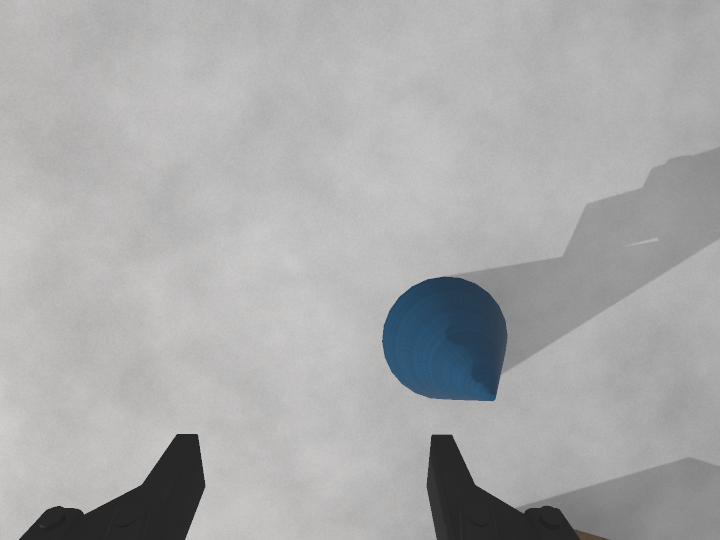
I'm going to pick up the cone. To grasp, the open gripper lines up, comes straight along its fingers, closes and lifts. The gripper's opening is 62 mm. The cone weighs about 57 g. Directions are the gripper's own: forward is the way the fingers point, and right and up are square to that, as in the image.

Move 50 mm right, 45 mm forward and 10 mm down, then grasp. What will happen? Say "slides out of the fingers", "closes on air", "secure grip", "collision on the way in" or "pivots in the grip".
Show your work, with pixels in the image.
Open fingertips: [375, 389] and [537, 390]
Their height above the table: 38 mm
Way in: clear.
The fingers overlap it by 18 mm from their tips.
Width at the pads: 24 mm
Once gripped, the pads press on it about 25° from head-on.
Weight: about 57 g
Center of mass: [453, 350]
The pads can hold that.
Answer: secure grip
